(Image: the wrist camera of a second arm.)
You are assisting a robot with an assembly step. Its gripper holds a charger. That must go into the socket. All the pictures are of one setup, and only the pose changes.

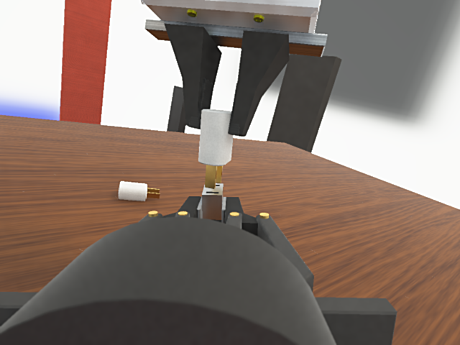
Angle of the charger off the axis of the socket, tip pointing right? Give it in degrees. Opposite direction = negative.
-5

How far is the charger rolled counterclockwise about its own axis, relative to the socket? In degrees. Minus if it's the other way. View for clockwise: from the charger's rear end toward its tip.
-14

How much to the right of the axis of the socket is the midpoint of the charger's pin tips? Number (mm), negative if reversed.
0.0

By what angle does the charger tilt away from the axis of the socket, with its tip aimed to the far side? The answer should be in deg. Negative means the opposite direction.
-2

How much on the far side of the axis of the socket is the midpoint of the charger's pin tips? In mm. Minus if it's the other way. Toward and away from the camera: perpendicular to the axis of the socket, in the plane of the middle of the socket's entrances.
0.2

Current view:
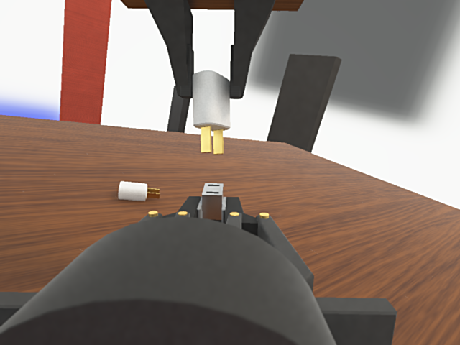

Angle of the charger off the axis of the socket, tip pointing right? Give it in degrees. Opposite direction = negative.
1

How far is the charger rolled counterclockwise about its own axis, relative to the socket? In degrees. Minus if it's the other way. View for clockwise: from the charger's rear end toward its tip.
-31

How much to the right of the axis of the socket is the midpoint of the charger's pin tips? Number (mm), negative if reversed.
-0.2

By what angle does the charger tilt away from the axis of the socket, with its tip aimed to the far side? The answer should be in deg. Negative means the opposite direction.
-19

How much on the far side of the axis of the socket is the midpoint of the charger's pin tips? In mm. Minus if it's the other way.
-0.1

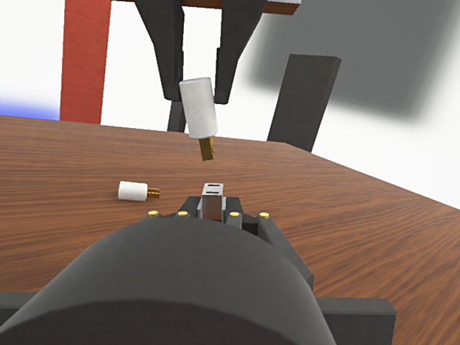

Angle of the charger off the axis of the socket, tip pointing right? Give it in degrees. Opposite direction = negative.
9

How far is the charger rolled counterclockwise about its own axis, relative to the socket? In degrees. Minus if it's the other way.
1

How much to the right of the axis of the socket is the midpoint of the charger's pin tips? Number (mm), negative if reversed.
-2.6

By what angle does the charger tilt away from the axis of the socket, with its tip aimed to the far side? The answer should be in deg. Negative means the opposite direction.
5

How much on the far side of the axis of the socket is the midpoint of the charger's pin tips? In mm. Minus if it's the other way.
3.4

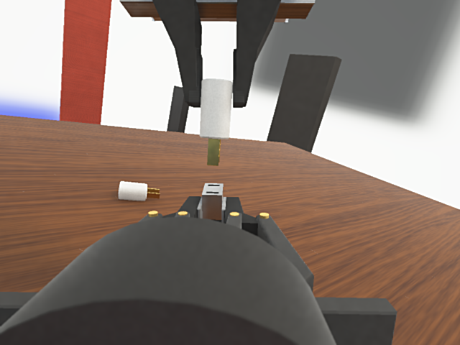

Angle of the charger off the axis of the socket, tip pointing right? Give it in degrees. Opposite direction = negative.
-3

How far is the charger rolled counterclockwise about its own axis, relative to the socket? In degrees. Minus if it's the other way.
0

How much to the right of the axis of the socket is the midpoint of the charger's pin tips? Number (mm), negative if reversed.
0.3

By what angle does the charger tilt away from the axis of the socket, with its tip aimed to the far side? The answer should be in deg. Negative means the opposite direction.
-8

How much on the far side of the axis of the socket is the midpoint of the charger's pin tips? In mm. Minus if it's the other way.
-6.8

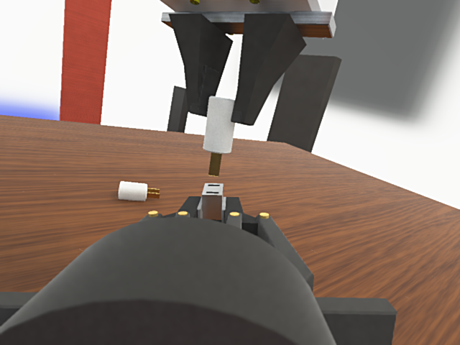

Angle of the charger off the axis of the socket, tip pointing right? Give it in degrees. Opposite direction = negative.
-8

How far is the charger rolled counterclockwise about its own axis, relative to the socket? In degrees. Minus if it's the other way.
1

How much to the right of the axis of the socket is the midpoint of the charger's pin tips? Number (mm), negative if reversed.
0.6

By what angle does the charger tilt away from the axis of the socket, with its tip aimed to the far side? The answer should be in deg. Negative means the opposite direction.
-1

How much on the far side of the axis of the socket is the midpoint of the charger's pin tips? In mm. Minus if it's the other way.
3.1

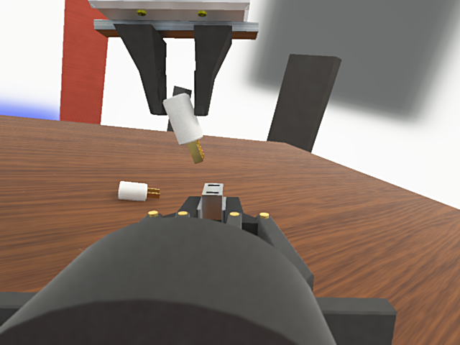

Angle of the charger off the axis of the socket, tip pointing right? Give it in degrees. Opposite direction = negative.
20

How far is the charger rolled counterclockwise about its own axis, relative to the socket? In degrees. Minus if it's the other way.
2

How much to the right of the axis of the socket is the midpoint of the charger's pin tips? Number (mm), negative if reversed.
-8.4

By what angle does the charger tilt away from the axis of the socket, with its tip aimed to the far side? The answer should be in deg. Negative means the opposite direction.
-6

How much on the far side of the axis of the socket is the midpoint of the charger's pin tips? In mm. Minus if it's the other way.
27.1

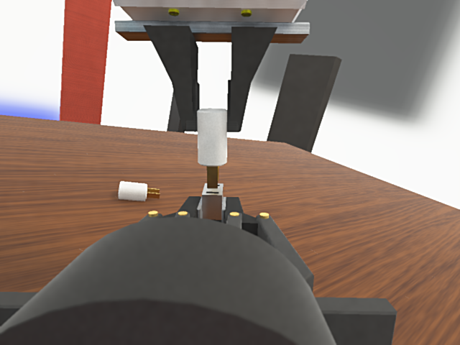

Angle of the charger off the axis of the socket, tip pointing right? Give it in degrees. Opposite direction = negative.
0

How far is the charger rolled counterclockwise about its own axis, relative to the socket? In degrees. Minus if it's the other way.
0

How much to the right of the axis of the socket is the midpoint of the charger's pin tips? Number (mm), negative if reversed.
0.0

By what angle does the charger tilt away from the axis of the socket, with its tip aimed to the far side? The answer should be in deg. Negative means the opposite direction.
0

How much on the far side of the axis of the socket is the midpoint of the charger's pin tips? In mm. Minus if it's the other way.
0.0

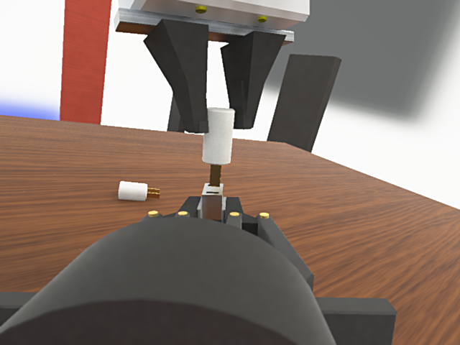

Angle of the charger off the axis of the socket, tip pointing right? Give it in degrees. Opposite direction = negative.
-4

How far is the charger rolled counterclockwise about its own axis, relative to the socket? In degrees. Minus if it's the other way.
0

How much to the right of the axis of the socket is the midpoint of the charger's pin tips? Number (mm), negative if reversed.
1.4

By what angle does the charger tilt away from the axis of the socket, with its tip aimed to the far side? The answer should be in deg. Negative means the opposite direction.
0

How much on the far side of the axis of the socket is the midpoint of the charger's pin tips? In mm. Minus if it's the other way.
1.8
